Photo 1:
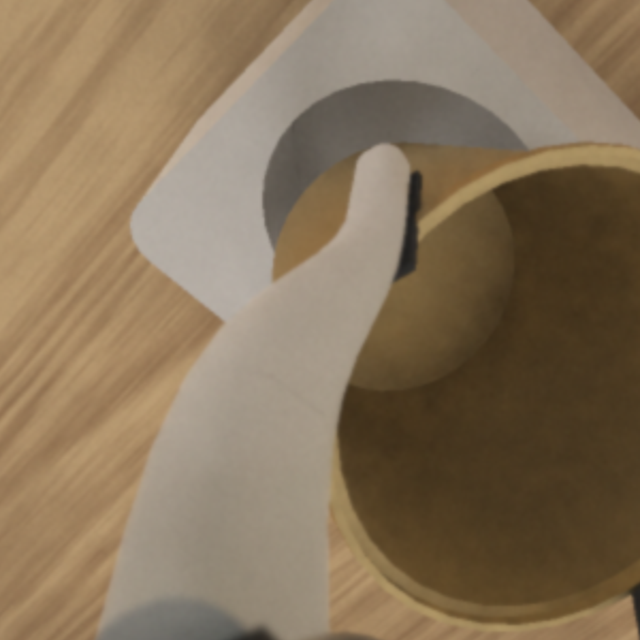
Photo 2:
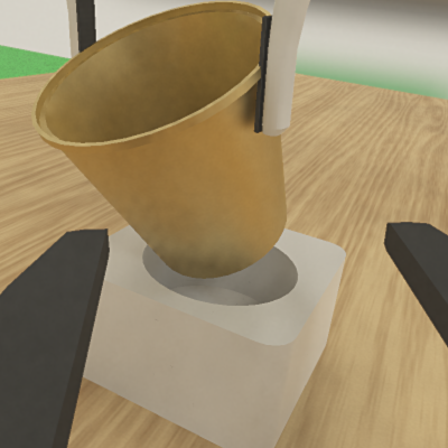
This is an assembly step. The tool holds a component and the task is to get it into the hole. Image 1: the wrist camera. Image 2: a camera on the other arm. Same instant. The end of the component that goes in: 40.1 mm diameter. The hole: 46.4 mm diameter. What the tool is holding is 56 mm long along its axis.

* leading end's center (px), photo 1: (400, 273)
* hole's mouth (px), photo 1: (408, 221)
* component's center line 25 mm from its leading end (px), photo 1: (466, 324)
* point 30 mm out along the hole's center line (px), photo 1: (377, 319)
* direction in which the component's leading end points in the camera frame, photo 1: [-0.48, -0.38, 0.79]
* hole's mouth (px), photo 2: (220, 261)
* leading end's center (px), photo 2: (220, 224)
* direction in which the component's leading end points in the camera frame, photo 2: [0.32, 0.74, 0.59]
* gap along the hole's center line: 10.7 mm
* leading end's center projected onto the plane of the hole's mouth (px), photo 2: (215, 256)
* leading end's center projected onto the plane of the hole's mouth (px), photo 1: (410, 240)
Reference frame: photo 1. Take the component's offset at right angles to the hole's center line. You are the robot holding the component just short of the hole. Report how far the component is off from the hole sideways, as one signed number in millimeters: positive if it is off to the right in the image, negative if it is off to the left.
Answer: +1.2 mm
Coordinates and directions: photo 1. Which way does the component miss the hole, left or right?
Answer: right
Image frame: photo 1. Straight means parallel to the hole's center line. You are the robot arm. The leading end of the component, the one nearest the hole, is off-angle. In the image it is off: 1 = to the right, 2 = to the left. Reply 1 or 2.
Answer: 2
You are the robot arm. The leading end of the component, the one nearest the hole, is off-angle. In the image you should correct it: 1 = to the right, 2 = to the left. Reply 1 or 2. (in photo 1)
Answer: 1
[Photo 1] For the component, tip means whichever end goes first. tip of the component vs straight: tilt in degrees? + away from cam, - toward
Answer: +21°
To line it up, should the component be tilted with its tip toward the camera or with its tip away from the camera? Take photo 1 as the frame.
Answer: Tilt it 21° with its tip toward the camera.
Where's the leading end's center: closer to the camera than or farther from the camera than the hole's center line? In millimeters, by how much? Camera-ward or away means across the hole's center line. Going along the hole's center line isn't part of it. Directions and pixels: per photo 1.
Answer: 3.2 mm farther
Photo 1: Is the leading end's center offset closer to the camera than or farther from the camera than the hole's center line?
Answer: farther
